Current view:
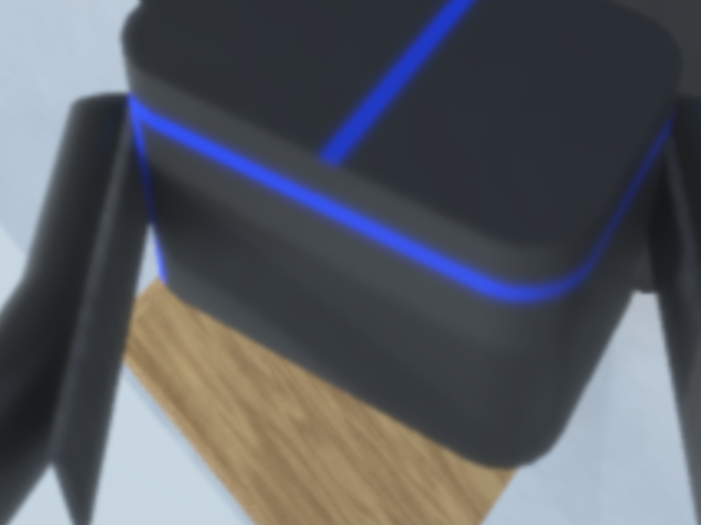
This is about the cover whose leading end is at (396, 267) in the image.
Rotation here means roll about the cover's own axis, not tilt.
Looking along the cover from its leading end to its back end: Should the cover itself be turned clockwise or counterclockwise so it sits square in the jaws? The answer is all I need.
Clockwise

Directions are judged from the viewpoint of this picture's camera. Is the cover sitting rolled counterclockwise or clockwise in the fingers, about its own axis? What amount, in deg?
Clockwise, 30.7°

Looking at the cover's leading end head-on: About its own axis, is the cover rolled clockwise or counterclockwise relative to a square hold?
Counterclockwise
